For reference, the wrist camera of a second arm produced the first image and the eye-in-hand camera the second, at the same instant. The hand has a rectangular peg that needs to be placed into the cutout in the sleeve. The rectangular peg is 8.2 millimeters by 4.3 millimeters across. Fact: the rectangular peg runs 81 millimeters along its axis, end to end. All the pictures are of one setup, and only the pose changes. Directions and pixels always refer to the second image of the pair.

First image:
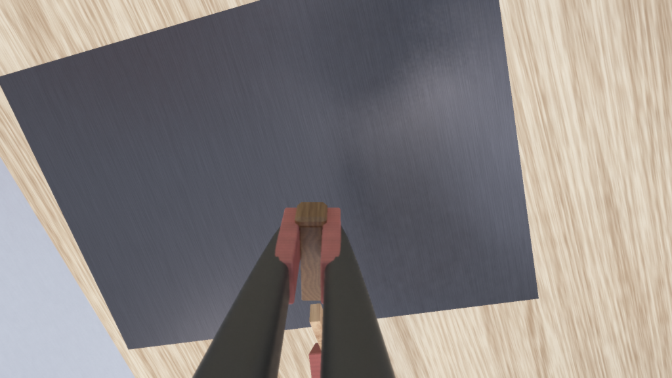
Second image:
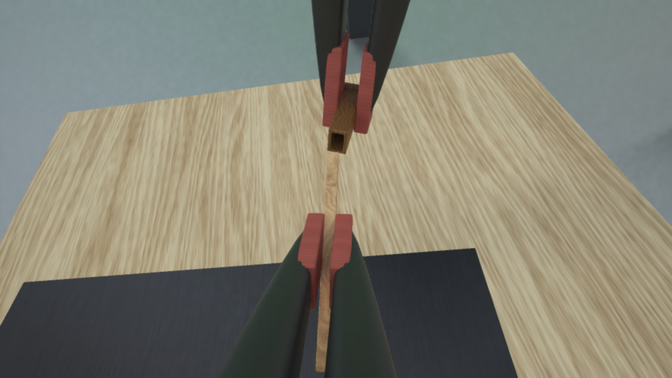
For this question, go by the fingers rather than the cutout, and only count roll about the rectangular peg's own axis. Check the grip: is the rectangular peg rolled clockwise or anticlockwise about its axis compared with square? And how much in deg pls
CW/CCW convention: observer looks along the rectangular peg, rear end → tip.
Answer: 0°
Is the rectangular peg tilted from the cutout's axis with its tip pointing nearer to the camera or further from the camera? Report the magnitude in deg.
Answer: 18° nearer
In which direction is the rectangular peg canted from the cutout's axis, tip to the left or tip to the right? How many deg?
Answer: 14° left
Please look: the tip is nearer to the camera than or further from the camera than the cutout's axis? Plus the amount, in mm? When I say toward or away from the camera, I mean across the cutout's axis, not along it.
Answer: 0.2 mm nearer
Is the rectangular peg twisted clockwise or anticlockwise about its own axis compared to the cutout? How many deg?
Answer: 3° anticlockwise

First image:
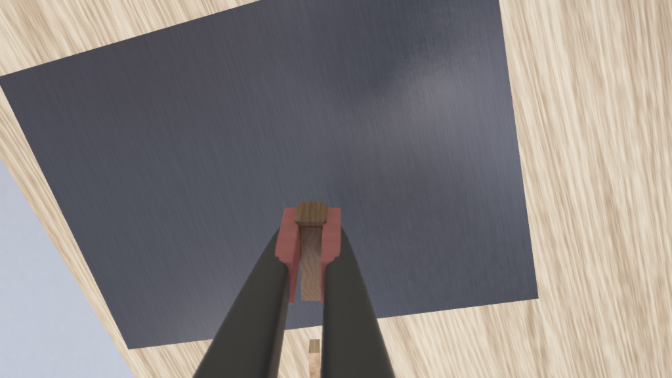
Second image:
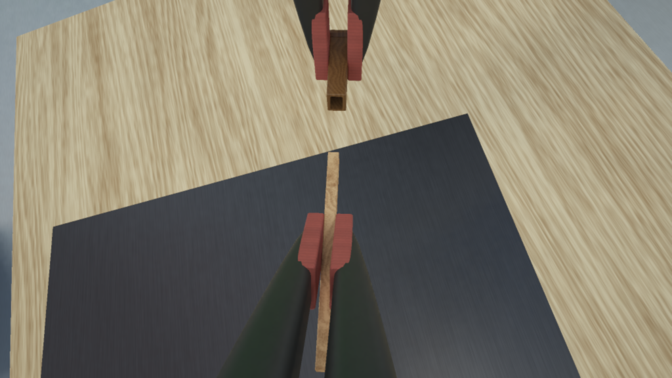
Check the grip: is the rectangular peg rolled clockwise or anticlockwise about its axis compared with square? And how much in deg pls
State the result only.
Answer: 0°
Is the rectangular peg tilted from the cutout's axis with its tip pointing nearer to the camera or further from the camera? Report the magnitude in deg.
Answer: 0°
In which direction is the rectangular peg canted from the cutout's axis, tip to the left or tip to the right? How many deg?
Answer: 0°
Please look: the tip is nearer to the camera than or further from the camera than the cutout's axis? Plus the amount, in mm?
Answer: 0.0 mm
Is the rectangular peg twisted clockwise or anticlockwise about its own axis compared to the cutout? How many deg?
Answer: 0°

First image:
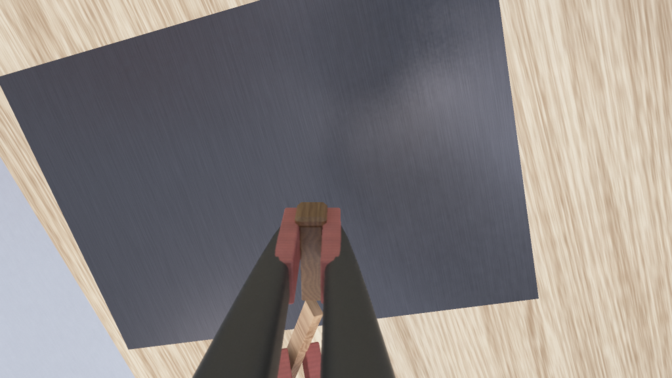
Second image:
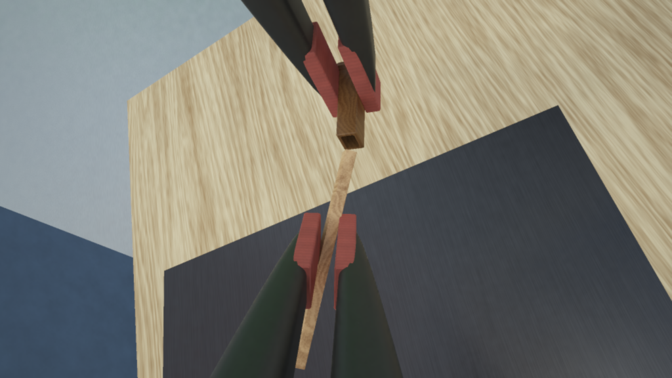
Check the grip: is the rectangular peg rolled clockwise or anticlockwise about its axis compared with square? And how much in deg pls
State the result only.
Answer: 12° clockwise
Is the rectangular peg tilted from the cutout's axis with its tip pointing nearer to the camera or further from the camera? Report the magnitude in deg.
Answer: 19° nearer
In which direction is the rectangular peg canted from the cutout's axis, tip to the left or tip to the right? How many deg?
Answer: 11° right
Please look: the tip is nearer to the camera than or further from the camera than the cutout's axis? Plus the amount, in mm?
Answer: 1.9 mm nearer
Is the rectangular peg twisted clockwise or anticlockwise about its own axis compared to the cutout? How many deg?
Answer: 30° clockwise

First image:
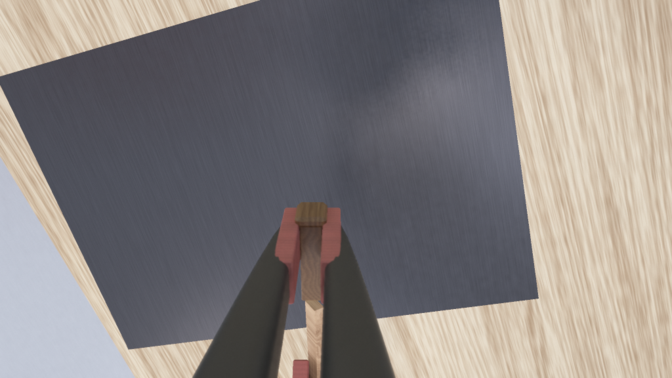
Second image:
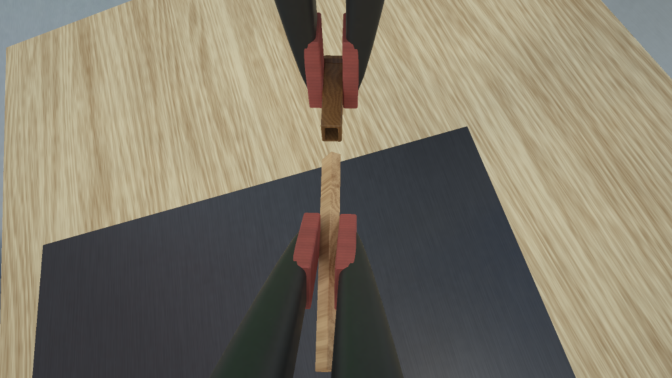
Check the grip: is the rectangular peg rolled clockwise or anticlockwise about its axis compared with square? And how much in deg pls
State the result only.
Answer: 31° clockwise
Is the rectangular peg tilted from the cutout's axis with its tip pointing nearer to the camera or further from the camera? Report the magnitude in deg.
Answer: 0°
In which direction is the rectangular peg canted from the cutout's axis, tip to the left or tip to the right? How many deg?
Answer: 1° left
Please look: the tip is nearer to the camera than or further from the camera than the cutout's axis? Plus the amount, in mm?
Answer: 3.9 mm further
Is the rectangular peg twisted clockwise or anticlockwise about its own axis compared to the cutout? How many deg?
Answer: 31° clockwise

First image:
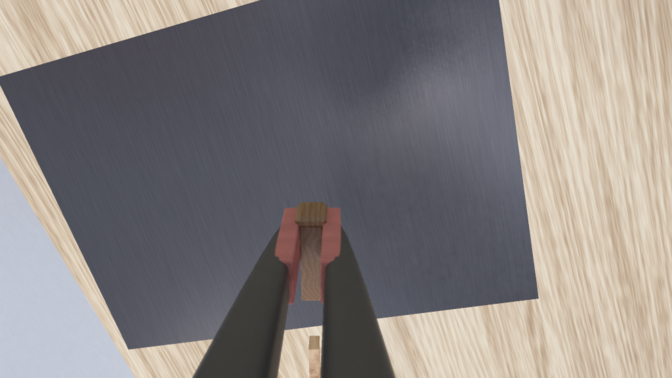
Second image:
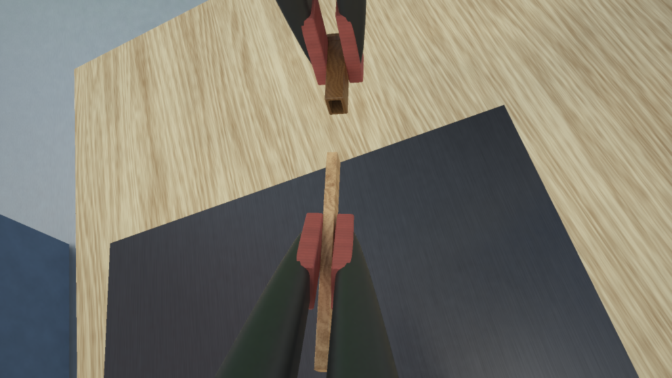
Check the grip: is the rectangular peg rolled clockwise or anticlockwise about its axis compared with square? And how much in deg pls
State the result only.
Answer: 8° anticlockwise
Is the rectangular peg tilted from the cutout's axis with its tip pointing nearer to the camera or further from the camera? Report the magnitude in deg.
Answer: 0°
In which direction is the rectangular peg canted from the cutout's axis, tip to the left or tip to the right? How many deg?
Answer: 0°
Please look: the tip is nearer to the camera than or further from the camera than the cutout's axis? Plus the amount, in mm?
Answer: 0.1 mm further
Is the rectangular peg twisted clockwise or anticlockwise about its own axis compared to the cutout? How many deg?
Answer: 0°
